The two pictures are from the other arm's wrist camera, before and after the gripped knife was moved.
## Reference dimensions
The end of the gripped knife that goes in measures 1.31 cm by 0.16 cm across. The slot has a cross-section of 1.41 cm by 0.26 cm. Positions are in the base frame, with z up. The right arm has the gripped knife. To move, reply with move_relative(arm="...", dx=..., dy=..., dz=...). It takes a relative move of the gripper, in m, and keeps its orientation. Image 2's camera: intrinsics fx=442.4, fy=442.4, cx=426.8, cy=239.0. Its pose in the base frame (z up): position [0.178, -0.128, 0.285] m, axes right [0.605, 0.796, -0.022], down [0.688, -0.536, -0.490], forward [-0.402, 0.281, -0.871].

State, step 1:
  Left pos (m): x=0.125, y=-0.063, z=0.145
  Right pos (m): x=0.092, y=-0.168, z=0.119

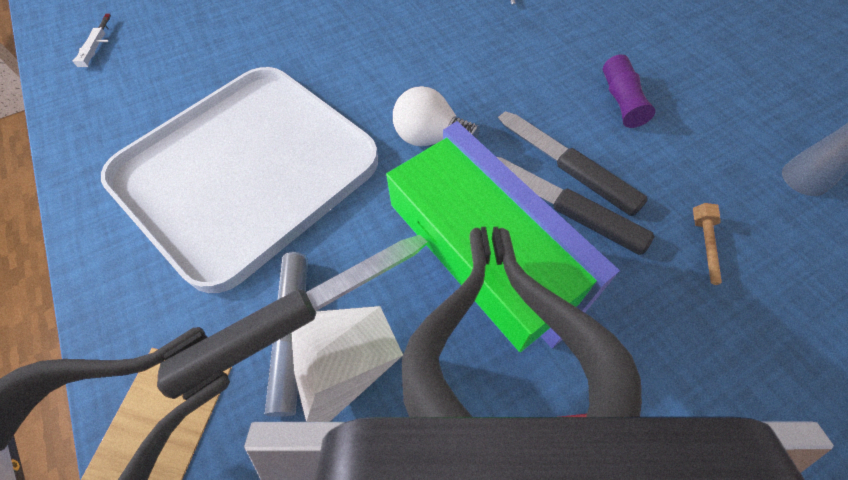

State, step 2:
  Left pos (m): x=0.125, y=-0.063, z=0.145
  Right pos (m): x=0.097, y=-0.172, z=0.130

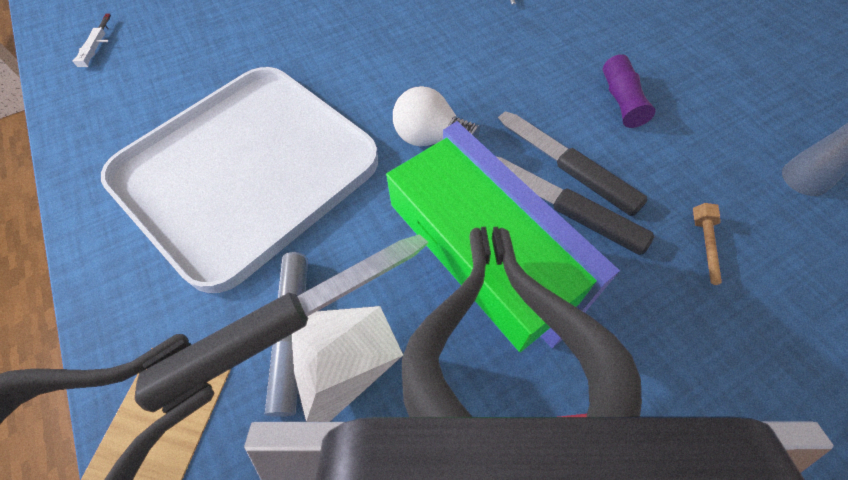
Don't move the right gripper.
move_relative(arm="right", dx=0.000, dy=0.000, dz=0.000)
